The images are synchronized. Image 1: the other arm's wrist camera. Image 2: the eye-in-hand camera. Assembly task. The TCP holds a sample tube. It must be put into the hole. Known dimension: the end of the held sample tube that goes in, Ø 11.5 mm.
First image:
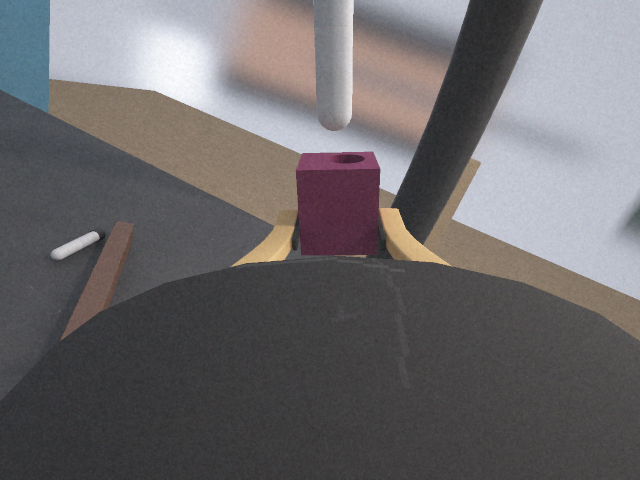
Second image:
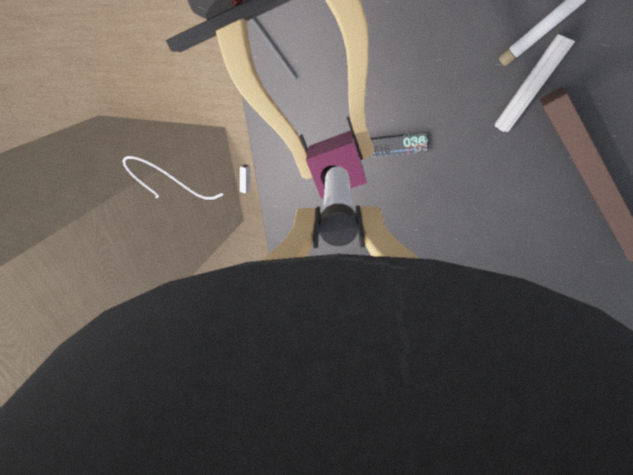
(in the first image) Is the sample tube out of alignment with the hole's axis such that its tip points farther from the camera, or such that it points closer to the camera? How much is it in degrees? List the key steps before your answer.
If it were straight, the sample tube would be seen about 80° from end-on
It's seen about 80° from end-on
Its rear end leans 80 - 80 = 0°
Final answer: 0°

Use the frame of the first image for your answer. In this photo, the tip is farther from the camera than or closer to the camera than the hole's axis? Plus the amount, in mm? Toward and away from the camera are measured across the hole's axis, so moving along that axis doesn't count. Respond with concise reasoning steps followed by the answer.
The first image: tip at [334, 130], hole at [346, 158]
The second image: tip at [337, 174], hole at [332, 176]
Let g be the gap along the axis, d the offset away from the first image's camera, and s the offset to the right in the first image
s ≈ -4.0 mm
In the first image it looks 9.3 mm out along the axis: 0.97 g + 0.24 d = 9.3
In the second image it looks -1.0 mm out along the axis: 0.32 g + 0.89 d + 0.32 s = -1.0
Solving: g = 10.4 mm, d = -3.4 mm
Final answer: 3.4 mm closer

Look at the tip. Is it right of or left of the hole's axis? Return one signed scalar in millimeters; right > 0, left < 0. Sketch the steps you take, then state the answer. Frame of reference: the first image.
Tip at [334, 130], hole at [346, 158]
Gap along the axis ≈ 10.5 mm
Pushed straight in, it lands at [335, 161]
Its miss has a component of 11.5 px left
Scale that way ≈ 2.85 px/mm
Offset = 11.5 / 2.85 = 4.0 mm
Final answer: -4.0
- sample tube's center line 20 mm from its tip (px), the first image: [333, 64]
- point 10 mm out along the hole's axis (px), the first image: [346, 129]
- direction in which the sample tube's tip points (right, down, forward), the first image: [0.03, 0.90, 0.43]
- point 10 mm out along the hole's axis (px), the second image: [332, 182]
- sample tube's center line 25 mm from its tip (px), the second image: [337, 192]
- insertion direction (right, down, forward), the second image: [0.05, -0.45, 0.89]
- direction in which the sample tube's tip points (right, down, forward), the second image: [0.05, -0.46, 0.89]
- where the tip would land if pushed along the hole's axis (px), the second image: [337, 168]

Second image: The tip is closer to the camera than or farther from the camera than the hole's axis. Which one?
closer

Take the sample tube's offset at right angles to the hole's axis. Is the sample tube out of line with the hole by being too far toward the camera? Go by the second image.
Yes

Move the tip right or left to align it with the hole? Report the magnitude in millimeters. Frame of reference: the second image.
2.7 mm left
